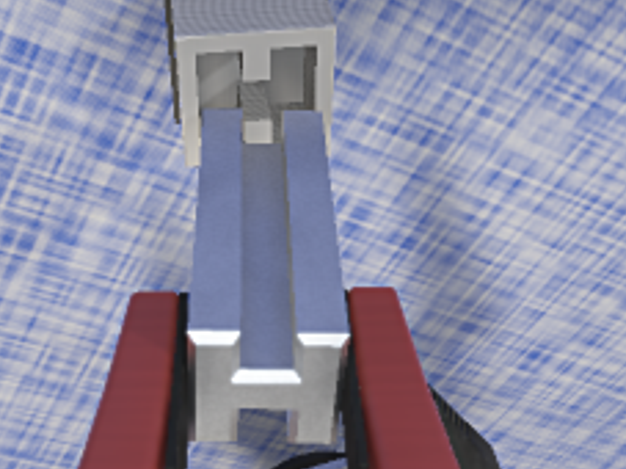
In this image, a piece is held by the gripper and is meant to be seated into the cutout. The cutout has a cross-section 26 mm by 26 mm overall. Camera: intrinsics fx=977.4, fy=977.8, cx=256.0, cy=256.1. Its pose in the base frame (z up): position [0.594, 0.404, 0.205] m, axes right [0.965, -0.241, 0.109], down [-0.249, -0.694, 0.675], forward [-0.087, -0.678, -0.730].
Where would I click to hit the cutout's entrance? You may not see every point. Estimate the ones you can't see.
[257, 101]

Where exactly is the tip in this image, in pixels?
[260, 157]

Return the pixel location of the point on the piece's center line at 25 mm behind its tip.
[262, 227]

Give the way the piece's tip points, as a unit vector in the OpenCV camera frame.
[-0.01, -0.61, 0.79]

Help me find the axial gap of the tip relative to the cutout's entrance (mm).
17.9

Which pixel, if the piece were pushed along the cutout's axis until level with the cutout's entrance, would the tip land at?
[251, 108]

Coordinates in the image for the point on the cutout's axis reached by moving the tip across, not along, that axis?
[266, 149]

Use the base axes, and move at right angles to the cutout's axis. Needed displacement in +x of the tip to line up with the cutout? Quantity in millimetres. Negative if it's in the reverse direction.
1.7

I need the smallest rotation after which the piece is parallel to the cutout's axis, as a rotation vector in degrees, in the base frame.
[6, 4, 0]

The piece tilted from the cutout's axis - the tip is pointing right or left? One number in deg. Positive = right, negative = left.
5

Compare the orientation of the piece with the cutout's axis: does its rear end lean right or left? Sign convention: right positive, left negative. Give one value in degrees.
-5

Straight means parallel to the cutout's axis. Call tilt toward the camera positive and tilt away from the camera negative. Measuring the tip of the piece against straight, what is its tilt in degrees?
-6°

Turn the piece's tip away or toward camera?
toward

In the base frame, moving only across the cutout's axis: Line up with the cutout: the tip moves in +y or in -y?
+y

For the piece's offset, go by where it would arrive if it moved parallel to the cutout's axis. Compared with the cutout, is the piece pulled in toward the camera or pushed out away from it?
Pushed out

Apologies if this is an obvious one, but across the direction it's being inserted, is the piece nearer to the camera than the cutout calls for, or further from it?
further

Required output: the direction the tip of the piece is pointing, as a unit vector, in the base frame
[0.08, -0.11, -0.99]

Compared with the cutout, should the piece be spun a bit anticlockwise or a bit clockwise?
anticlockwise

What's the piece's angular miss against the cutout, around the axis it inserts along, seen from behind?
3 degrees clockwise

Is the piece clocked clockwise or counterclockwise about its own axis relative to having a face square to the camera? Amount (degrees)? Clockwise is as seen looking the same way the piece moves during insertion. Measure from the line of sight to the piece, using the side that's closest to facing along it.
3° clockwise

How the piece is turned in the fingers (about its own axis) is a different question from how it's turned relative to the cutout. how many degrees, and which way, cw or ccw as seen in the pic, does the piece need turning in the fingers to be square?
3° ccw

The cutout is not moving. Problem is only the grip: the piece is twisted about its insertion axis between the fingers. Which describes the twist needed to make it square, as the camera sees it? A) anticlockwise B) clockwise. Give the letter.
A
